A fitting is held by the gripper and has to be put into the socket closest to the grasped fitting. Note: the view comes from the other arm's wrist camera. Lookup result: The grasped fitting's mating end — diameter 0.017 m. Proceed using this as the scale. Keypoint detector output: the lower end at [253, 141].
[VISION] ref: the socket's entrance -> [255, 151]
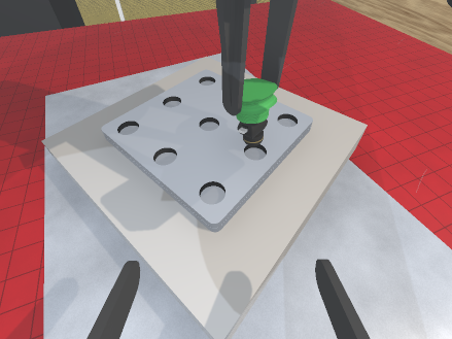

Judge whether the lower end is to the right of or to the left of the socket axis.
left
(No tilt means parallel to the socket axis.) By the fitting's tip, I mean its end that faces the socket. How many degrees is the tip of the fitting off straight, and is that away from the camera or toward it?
9°, toward the camera
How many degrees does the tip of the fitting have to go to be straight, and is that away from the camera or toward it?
9°, away from the camera
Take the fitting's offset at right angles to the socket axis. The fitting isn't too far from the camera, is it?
Yes, it is.
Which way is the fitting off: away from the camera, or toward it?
away
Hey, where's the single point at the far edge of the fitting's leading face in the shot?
[253, 136]
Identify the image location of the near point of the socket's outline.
[254, 160]
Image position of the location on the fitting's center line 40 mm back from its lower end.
[251, 98]
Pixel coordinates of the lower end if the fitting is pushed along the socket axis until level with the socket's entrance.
[252, 147]
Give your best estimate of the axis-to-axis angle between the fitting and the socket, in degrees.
11°
